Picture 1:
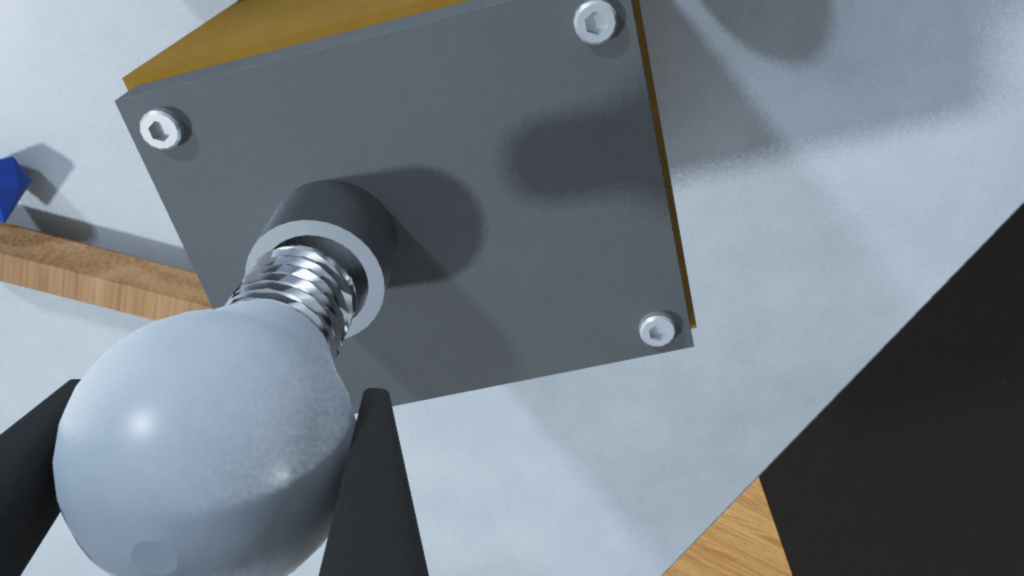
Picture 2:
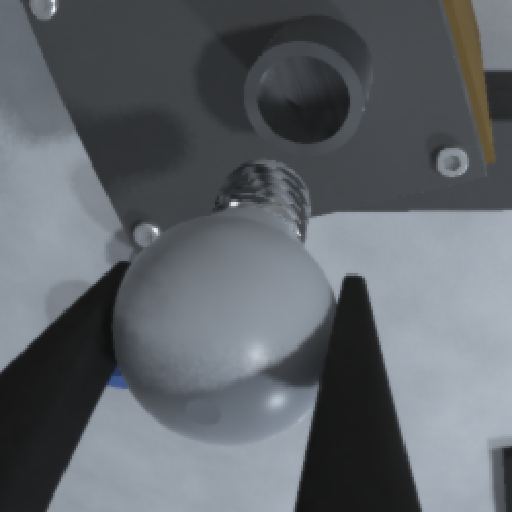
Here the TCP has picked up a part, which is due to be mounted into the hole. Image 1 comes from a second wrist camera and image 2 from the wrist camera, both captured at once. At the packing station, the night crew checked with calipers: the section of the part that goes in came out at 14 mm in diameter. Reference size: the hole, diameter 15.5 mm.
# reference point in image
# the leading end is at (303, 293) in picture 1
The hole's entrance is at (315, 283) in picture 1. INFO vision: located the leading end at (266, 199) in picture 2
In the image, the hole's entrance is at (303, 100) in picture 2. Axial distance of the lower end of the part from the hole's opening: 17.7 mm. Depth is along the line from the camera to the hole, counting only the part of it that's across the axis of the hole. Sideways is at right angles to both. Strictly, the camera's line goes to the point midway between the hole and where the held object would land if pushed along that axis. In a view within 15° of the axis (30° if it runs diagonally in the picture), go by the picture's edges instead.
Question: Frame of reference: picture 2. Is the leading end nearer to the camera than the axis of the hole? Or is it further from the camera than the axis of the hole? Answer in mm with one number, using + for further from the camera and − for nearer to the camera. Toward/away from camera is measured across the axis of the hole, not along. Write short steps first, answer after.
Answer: Picture 2: leading end at (266, 199), hole at (303, 100)
Picture 1: leading end at (303, 293), hole at (315, 283)
Let g be the gap along the axis, d the offset away from picture 2's camera, and s the offset to the right in picture 2
s ≈ 1.0 mm
In picture 2 it looks 15.4 mm out along the axis: 0.42 g + 0.91 d - 0.01 s = 15.4
In picture 1 it looks 1.7 mm out along the axis: 0.52 g - 0.85 d - 0.02 s = 1.7
Solving: g = 17.7 mm, d = 8.8 mm
So: 8.8
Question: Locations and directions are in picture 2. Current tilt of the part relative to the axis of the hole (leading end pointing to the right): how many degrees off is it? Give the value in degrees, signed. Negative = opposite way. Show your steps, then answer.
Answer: Leading end at (266, 199)
30 mm back along its center line: (226, 329)
If it were straight, that would be at (214, 329)
The difference has a component of 11.1 px to the right
At about 8.69 px/mm, that's 11.1 / 8.69 = 1.3 mm
Its tail end leans asin(1.3 / 30) = 2° that way, so its leading end points to the left
So: -2
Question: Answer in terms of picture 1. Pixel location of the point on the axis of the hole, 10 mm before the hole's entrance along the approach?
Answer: (299, 318)
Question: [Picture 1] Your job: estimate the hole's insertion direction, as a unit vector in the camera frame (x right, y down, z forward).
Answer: [0.01, -0.48, 0.88]
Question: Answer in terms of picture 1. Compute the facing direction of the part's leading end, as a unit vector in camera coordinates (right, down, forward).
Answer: [0.06, -0.47, 0.88]
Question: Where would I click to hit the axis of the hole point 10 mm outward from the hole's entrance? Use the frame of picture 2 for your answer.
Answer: (291, 125)
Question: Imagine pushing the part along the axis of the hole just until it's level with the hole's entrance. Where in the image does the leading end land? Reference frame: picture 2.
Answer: (288, 147)
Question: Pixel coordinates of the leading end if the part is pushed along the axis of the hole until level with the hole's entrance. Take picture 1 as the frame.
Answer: (331, 231)
